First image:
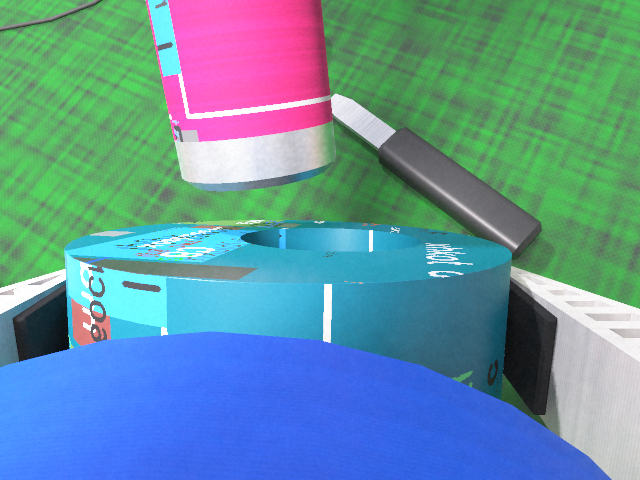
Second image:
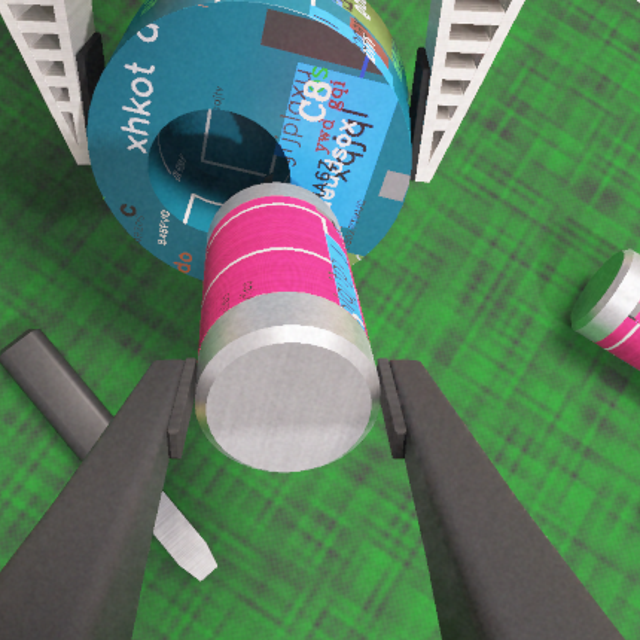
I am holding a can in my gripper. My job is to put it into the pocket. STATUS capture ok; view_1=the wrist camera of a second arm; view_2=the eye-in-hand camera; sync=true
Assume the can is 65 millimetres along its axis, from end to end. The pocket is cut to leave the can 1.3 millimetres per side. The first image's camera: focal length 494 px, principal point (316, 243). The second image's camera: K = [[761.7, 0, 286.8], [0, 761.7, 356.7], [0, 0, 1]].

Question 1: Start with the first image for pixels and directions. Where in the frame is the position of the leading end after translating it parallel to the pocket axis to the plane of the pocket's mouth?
(261, 230)
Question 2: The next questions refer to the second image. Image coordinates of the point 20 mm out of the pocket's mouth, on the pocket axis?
(206, 224)
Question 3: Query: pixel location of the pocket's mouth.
(219, 176)
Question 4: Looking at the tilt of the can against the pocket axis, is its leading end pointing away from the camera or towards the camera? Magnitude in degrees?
away, 12°
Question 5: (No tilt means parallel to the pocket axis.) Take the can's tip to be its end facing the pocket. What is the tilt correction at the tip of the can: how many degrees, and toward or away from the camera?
12° toward the camera
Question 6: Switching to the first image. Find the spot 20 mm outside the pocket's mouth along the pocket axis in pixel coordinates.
(333, 134)
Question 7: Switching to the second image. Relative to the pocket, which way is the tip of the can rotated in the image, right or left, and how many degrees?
Left, 5 degrees
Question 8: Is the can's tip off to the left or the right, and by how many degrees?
The left, 5°
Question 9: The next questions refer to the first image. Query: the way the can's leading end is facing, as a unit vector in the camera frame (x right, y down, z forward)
[0.11, 0.94, 0.32]
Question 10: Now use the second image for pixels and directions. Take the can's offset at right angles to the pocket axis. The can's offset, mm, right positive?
16 mm
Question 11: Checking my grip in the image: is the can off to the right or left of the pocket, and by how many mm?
Right, 16 mm
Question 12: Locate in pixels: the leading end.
(274, 243)
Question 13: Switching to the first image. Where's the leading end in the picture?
(261, 174)
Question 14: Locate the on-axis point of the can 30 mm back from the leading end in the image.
(238, 22)
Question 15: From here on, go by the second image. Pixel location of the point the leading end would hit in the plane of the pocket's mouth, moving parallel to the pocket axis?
(278, 214)
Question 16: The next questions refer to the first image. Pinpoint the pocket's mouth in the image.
(330, 237)
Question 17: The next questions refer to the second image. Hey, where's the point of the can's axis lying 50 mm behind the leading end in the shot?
(284, 361)
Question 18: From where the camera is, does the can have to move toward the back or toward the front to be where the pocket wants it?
front
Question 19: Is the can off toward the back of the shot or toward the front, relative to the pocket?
Toward the back
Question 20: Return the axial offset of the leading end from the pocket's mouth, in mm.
12 mm
